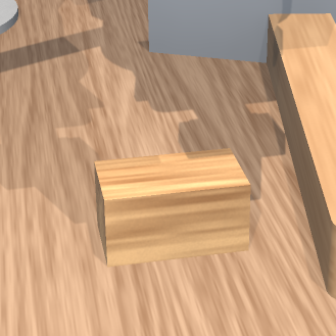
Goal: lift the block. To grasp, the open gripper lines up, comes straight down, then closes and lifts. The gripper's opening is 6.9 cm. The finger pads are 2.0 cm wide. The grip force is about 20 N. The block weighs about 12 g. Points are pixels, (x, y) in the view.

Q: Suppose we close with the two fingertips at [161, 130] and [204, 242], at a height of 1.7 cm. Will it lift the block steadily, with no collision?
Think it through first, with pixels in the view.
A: Way in: clear.
The fingers overlap it by 0.4 cm from their tips.
Width at the pads: 2.3 cm
Once gripped, the pads press on it head-on.
Weight: about 12 g
Center of mass: [170, 205], 0.4 cm horizontally from the middle of where it's gripped
The pads can hold that.
Answer: Yes.
